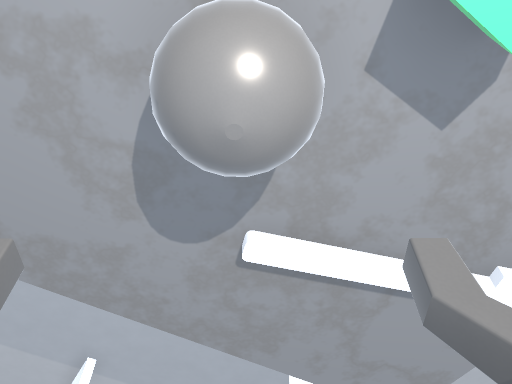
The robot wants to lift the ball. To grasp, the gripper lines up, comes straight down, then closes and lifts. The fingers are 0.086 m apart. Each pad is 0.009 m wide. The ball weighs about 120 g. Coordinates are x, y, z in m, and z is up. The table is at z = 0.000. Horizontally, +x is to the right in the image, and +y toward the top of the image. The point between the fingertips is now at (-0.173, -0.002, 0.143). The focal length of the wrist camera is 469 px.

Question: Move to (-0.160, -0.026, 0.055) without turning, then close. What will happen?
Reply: It slips out of the fingers as they lift.
